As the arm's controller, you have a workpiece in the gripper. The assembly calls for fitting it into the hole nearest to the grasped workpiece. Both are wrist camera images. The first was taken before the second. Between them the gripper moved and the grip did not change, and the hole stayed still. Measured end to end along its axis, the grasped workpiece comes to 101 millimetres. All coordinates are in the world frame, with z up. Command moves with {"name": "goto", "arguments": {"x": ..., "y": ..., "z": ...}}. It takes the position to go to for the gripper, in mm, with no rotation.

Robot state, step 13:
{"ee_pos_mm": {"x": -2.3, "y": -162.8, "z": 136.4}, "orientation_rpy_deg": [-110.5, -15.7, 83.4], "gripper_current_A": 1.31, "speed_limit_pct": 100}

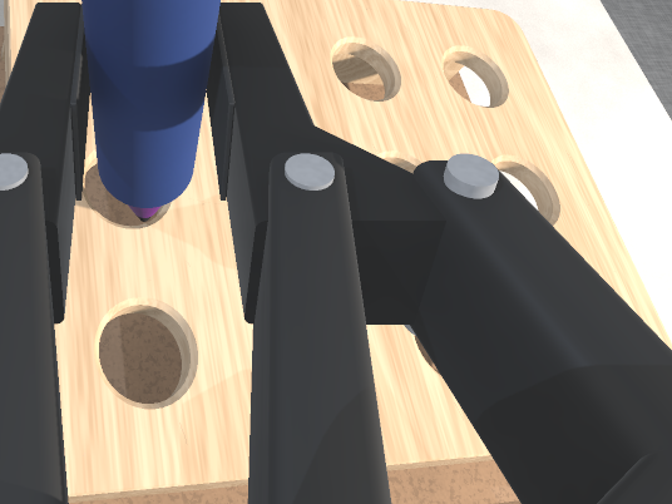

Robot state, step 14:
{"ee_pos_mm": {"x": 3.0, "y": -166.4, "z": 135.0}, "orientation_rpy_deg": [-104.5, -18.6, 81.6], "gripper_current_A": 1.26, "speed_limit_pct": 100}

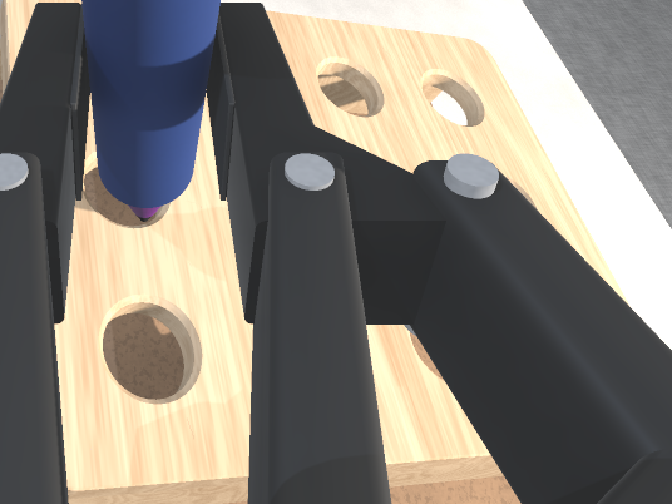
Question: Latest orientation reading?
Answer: [-104.5, -18.6, 81.6]
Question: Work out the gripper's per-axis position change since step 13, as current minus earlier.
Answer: {"x": 5.3, "y": -3.6, "z": -1.4}
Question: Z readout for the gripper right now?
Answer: 135.0
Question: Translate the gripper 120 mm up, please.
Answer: {"name": "goto", "arguments": {"x": 3.0, "y": -166.4, "z": 255.0}}
